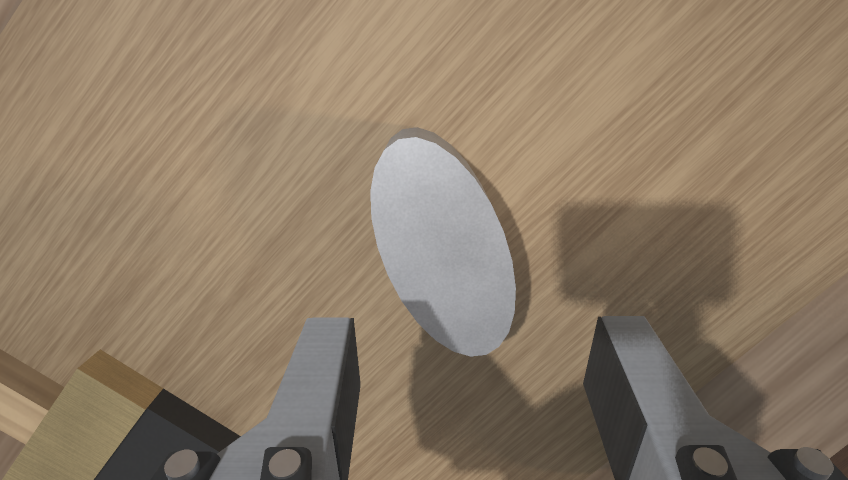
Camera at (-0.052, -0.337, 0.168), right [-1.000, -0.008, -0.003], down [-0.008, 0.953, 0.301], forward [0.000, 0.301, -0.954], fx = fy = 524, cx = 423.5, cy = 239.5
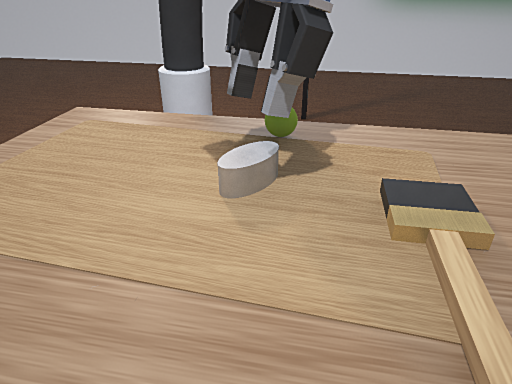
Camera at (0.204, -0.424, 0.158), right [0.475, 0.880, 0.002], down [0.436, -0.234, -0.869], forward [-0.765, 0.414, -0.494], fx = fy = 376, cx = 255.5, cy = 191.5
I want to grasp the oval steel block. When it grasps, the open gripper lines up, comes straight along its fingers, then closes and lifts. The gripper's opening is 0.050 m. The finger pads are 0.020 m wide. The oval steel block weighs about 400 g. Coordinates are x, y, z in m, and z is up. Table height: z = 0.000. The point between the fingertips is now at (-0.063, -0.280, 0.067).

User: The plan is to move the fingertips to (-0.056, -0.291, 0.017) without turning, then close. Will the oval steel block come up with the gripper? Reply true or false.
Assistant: true

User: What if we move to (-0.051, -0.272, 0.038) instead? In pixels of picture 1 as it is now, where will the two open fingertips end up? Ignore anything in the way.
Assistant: (325, 323) and (508, 322)

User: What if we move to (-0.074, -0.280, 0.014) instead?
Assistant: (412, 266) and (573, 265)
